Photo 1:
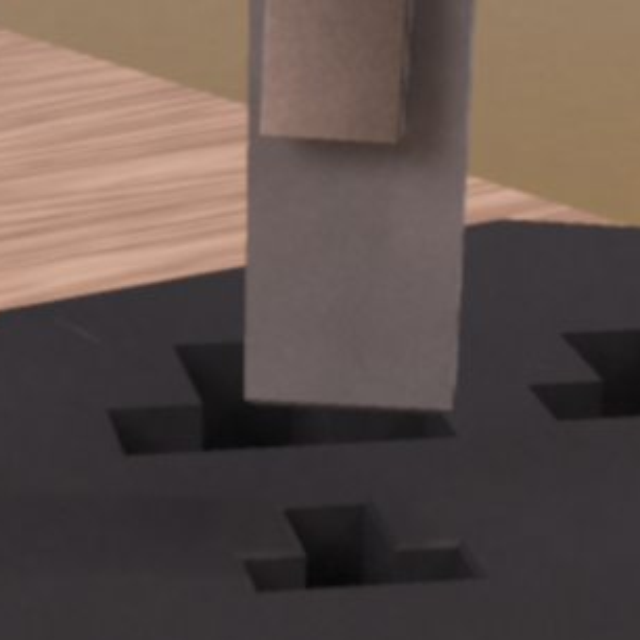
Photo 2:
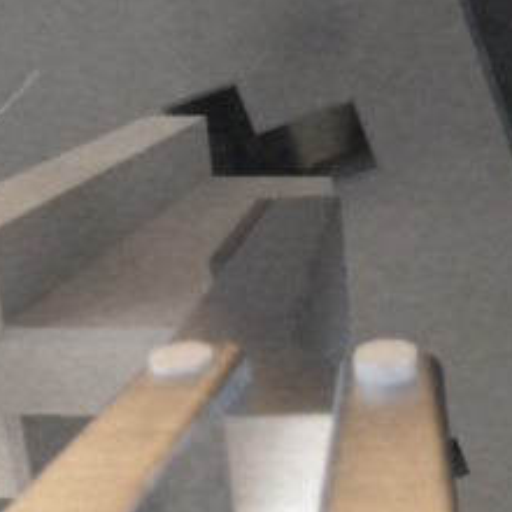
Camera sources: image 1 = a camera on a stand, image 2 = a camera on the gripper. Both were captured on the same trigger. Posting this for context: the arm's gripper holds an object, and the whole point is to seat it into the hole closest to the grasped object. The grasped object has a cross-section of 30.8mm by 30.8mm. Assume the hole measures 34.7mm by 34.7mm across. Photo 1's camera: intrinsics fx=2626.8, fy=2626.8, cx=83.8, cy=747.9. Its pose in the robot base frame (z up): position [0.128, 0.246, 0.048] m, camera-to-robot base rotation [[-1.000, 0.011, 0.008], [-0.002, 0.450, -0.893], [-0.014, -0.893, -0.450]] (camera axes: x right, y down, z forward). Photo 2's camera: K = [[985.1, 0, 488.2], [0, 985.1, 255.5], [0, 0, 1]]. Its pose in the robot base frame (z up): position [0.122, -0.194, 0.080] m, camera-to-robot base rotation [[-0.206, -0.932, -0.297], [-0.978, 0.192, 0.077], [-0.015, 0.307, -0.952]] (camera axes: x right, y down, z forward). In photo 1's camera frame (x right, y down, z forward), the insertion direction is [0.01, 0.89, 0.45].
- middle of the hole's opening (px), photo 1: x=345, y=540
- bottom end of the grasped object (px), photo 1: x=357, y=375
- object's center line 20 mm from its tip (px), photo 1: x=361, y=249
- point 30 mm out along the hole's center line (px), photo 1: x=351, y=359
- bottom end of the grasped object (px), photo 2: x=246, y=203
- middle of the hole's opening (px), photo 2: x=283, y=163
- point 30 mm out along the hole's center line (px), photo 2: x=245, y=201
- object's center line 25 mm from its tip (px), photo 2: x=197, y=247
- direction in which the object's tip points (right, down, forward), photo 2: [0.06, -0.31, 0.95]
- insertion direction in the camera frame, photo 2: [0.01, -0.31, 0.95]
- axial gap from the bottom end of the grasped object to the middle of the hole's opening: 28 mm
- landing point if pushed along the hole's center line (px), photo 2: x=281, y=168
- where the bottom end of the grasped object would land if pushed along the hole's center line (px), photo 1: x=351, y=542
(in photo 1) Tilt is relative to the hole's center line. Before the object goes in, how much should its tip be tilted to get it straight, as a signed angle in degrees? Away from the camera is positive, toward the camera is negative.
-2°
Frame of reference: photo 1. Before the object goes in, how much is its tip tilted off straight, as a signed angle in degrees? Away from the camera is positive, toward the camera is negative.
+2°
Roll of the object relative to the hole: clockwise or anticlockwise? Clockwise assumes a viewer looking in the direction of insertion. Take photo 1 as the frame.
clockwise
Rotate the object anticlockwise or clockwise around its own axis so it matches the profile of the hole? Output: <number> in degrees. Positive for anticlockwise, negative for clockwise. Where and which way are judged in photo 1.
18
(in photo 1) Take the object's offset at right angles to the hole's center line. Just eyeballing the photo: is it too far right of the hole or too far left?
It's too far right.
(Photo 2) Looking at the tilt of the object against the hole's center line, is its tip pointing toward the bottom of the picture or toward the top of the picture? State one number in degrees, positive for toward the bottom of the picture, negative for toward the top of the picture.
0
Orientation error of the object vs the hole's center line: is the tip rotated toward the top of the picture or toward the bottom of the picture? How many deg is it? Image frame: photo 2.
0°
